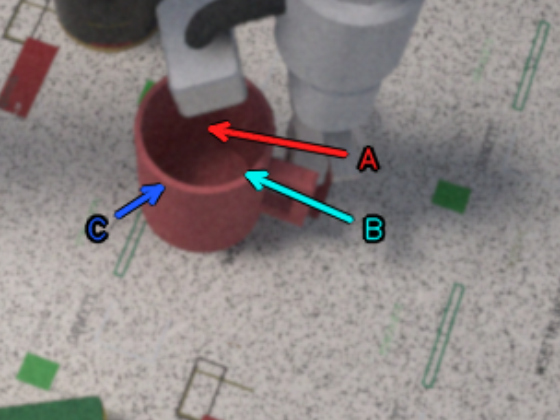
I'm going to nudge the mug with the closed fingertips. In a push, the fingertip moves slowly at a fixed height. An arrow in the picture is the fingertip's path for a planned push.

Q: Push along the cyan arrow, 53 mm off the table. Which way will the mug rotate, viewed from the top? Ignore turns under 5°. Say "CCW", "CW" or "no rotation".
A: no rotation
